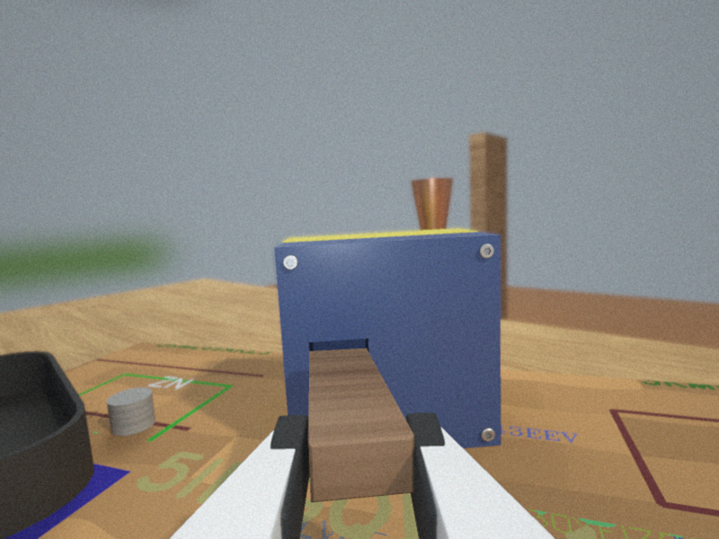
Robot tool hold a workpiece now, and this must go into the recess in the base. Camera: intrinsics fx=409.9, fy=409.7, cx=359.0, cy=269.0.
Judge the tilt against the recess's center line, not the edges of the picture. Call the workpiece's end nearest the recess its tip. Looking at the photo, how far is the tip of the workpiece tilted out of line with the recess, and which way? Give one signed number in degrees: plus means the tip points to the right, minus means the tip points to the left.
-3.7°
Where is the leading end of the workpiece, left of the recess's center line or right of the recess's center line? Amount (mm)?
0.5 mm left
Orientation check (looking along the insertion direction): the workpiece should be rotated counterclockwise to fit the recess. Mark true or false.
True
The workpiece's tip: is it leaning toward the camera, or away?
away
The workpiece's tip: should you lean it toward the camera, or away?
toward
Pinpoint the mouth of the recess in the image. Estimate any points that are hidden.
[339, 357]
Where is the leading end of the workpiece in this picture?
[338, 365]
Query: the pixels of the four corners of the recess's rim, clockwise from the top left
[308, 342], [368, 338], [370, 373], [310, 377]
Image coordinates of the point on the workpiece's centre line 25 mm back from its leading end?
[344, 390]
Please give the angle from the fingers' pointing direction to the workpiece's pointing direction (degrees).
9.8
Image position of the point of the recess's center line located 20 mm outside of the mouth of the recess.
[340, 379]
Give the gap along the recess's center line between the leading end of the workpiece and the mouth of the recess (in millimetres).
7.3
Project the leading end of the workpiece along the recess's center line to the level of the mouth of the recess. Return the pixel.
[338, 358]
